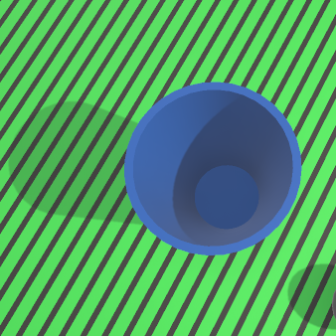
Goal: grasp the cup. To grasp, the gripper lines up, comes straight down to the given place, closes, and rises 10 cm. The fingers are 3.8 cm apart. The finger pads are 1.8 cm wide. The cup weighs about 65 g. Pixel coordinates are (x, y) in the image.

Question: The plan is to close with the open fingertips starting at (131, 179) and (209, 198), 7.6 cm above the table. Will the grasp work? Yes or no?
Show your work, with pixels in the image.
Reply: Way in: clear.
The fingers overlap it by 2.6 cm from their tips.
Width at the pads: 1.2 cm
Once gripped, the pads press on it about 10° from head-on.
Weight: about 65 g
Center of mass: (222, 185), 3.2 cm horizontally from the middle of where it's gripped
The pads can hold that.
Answer: Yes
